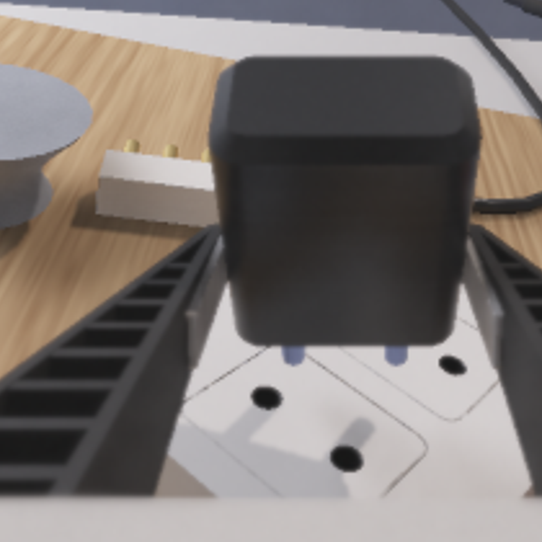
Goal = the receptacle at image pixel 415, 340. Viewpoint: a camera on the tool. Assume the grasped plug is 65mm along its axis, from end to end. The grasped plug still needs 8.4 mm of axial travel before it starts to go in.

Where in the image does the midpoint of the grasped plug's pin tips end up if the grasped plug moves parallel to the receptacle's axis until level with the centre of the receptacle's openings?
[335, 390]
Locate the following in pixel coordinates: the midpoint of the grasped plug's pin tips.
[344, 357]
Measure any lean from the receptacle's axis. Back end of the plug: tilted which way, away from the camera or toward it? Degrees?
Toward the camera, 19°
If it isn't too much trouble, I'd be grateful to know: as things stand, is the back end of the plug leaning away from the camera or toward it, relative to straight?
Toward
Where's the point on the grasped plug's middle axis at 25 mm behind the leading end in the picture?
[344, 274]
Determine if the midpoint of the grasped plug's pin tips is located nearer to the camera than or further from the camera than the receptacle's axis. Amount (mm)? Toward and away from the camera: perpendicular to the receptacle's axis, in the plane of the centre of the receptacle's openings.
21.9 mm nearer
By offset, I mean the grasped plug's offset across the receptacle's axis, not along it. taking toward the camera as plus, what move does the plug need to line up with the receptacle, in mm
-21.9 mm
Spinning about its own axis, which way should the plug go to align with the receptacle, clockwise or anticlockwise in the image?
It should go clockwise.
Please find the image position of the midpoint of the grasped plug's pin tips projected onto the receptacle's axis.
[424, 309]
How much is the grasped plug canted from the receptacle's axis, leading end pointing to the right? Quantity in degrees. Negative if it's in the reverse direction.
7
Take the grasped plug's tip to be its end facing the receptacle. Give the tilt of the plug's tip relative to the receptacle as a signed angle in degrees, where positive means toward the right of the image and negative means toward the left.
+7°
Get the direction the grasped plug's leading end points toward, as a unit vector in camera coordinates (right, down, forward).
[0.00, 0.73, 0.68]
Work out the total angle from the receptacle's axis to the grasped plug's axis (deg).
20
